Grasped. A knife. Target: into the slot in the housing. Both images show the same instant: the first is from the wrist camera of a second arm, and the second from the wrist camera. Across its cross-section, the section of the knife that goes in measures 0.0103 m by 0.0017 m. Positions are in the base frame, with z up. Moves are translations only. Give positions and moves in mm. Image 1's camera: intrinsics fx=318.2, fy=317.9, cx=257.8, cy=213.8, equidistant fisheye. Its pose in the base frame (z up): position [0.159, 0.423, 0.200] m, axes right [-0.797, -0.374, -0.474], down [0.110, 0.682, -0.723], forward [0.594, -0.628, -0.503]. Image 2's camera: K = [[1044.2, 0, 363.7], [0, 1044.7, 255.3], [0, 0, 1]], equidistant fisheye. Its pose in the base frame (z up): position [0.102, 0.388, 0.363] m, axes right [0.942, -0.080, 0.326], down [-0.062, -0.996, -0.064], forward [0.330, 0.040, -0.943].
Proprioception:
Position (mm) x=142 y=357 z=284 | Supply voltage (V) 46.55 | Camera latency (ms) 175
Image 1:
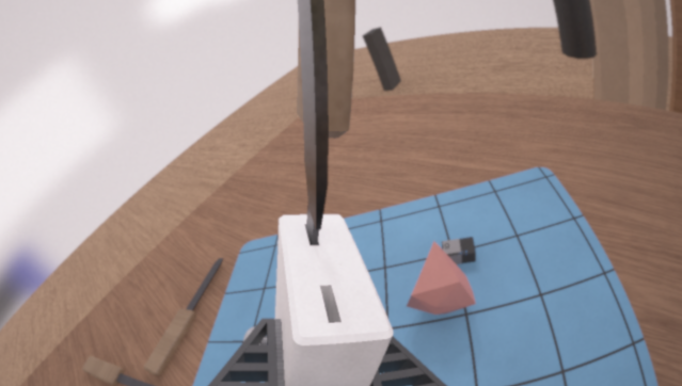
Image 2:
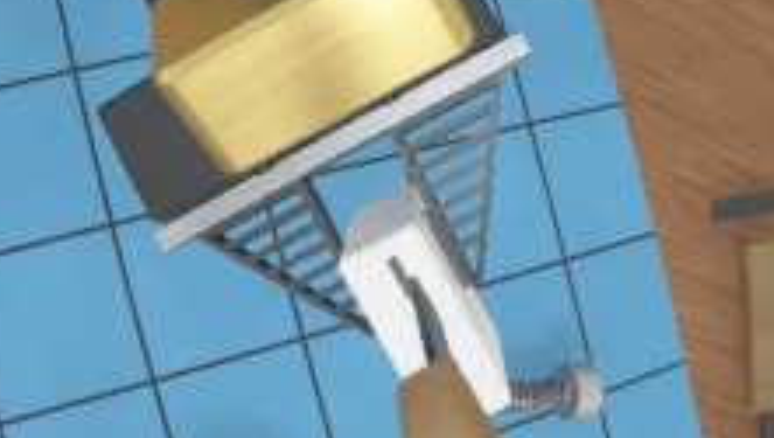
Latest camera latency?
175 ms

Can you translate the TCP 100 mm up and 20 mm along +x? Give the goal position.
x=162 y=357 z=384
